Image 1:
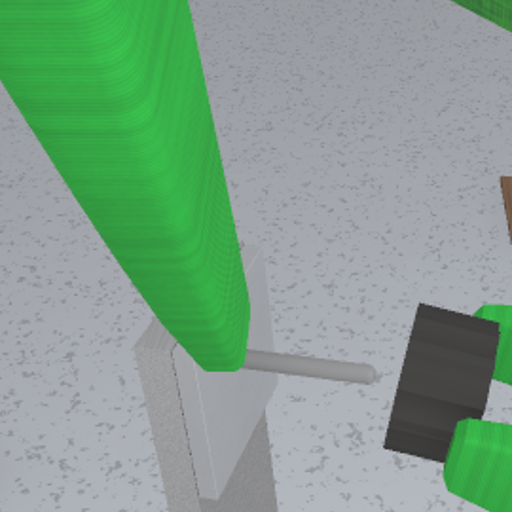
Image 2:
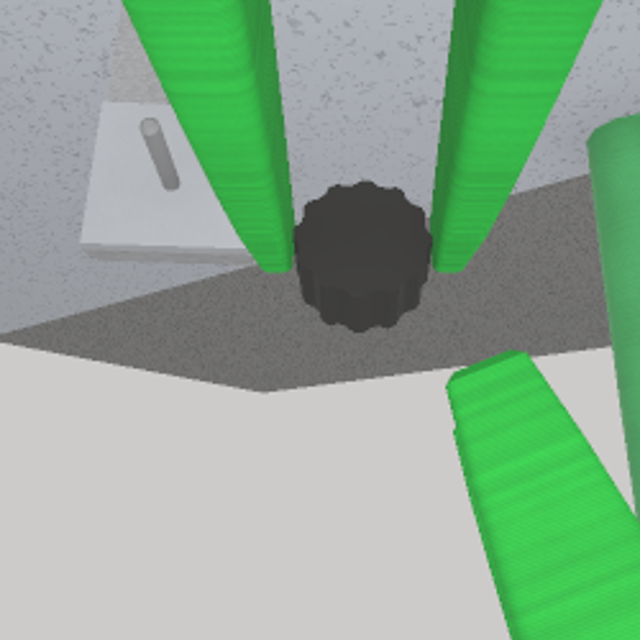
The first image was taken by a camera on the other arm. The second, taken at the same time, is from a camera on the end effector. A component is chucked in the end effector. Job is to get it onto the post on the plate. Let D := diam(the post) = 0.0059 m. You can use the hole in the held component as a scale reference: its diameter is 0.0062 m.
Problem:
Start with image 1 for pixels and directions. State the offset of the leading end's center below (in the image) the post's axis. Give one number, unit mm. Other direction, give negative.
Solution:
-0.8

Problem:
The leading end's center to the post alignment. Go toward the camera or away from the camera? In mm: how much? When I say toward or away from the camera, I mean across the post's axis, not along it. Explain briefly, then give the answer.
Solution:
Image 1: leading end at [400, 375], post at [375, 375]
Image 2: leading end at [362, 274], post at [148, 123]
Let g be the gap along the axis, d the offset away from image 1's camera, and s the offset downward in image 1
s ≈ -0.8 mm
In image 1 it looks 5.3 mm out along the axis: 0.98 g + 0.21 d = 5.3
In image 2 it looks -49.3 mm out along the axis: 0.52 g + 0.76 d + 0.38 s = -49.3
Solving: g = 22.5 mm, d = -79.9 mm
=> Away, 79.9 mm

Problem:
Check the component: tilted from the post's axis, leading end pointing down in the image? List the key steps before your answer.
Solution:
Leading end at [400, 375]
10 mm back along its center line: [447, 386]
If it were straight, that would be at [448, 381]
The difference has a component of 5.6 px down in the image
At about 4.85 px/mm, that's 5.6 / 4.85 = 1.2 mm
Its back end leans asin(1.2 / 10) = 7° that way, so its leading end points up in the image
=> No

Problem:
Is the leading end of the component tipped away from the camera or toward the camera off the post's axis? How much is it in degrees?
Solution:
Toward, 11°

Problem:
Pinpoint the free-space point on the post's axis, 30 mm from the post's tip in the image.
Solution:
[477, 388]

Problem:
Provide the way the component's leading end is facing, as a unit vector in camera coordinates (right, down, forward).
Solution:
[-0.97, -0.24, -0.01]

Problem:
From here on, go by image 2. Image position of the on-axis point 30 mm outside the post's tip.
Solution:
[125, 63]

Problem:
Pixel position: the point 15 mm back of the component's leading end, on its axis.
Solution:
[362, 240]

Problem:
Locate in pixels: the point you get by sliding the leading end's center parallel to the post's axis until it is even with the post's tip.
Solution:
[356, 300]

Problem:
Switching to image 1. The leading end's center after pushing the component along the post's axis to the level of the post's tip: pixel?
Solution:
[297, 362]

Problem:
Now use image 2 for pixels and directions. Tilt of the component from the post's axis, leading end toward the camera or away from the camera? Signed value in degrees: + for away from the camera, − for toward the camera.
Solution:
-13

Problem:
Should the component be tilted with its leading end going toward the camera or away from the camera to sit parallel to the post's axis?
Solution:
Away
